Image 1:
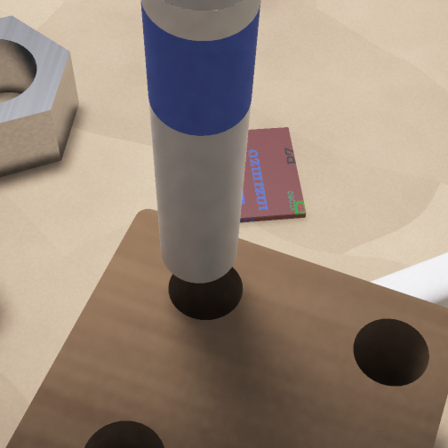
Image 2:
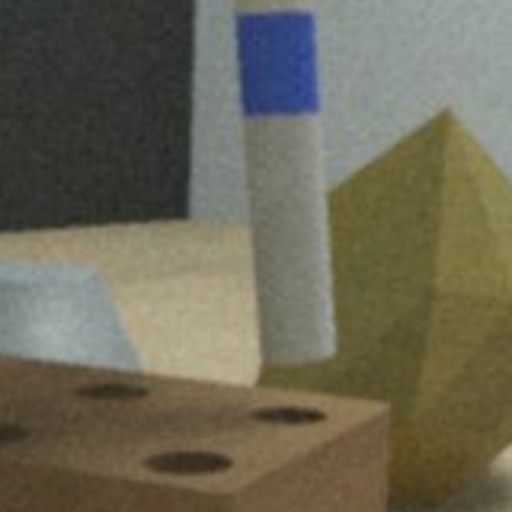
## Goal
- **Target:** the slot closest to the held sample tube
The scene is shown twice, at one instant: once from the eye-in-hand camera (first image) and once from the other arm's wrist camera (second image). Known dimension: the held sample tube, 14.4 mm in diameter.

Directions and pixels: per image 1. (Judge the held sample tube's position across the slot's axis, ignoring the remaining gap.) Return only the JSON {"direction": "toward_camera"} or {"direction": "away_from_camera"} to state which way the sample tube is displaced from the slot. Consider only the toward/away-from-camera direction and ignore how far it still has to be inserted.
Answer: {"direction": "away_from_camera"}
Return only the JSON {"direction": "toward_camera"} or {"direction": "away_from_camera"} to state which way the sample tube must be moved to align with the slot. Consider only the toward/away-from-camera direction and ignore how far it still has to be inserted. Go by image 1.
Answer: {"direction": "toward_camera"}
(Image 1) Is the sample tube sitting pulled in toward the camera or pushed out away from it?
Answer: Pushed out away from the camera, 1.1 mm.
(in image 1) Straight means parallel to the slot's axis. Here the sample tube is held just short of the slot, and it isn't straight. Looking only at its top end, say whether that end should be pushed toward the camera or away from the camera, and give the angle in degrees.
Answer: Away from the camera, 6°
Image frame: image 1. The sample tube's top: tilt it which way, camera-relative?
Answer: Away from the camera.
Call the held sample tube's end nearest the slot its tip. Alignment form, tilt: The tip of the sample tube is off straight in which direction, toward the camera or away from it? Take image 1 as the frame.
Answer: The tip is off straight by 6° away from the camera.
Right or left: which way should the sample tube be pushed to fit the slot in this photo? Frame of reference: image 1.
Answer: It should be pushed to the right.
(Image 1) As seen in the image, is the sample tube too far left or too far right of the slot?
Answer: Too far left
